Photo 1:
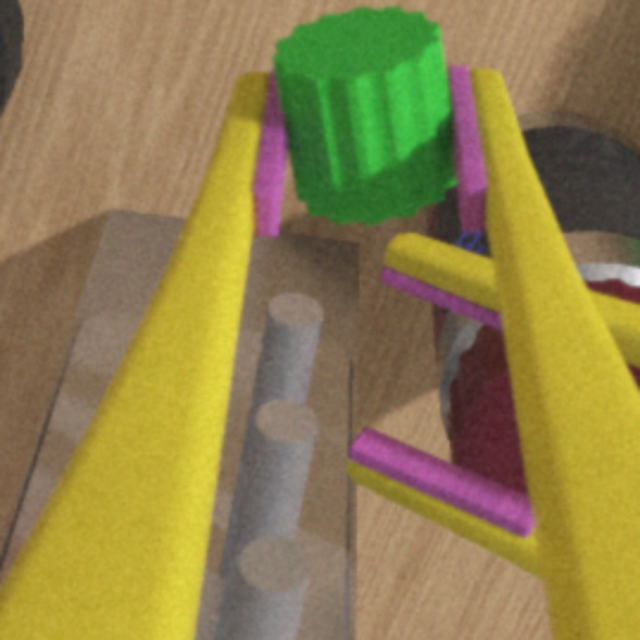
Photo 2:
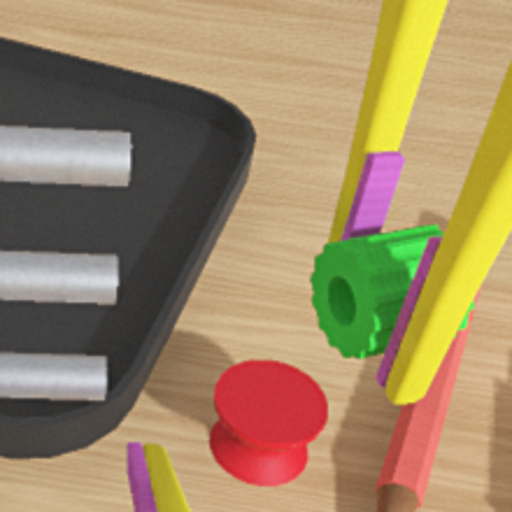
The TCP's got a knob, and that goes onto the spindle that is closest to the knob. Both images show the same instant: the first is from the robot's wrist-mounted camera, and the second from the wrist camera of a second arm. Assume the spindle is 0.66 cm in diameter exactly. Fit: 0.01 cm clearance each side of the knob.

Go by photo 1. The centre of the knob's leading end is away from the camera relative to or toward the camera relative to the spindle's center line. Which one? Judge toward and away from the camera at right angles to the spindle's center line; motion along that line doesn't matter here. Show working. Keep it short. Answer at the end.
Photo 1: leading end at (377, 179), spindle at (286, 420)
Photo 2: leading end at (341, 301), spindle at (115, 279)
Let g be the gap along the axis, d the offset away from photo 1's camera, and s the offset to the right in photo 1
s ≈ 4.3 mm
In photo 1 it looks 22.9 mm out along the axis: 0.78 g + 0.63 d - 0.01 s = 22.9
In photo 2 it looks 30.3 mm out along the axis: 1.0 g - 0.05 d + 0.07 s = 30.3
Solving: g = 30.0 mm, d = -0.7 mm
Answer: Toward

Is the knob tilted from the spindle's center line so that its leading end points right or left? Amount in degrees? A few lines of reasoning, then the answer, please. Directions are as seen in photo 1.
Leading end at (377, 179)
10 mm back along its center line: (363, 88)
If it were straight, that would be at (396, 88)
The difference has a component of 32.2 px left
At about 10.42 px/mm, that's 32.2 / 10.42 = 3.1 mm
Its tail end leans asin(3.1 / 10) = 18° that way, so its leading end points right
Answer: 18° right

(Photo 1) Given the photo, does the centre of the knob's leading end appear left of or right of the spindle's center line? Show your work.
Leading end at (377, 179), spindle at (286, 420)
Gap along the axis ≈ 30.1 mm
Pushed straight on, it lands at (325, 433)
Its miss has a component of 40.9 px right
Scale that way ≈ 9.58 px/mm
Offset = 40.9 / 9.58 = 4.3 mm
Answer: Right
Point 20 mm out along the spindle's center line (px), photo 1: (318, 255)
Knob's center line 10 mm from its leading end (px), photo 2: (404, 288)
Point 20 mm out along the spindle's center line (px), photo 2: (260, 285)
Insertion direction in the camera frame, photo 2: [-1.00, -0.04, -0.07]
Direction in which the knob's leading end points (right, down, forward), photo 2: [-0.94, 0.18, -0.29]
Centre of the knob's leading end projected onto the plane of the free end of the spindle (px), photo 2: (117, 292)
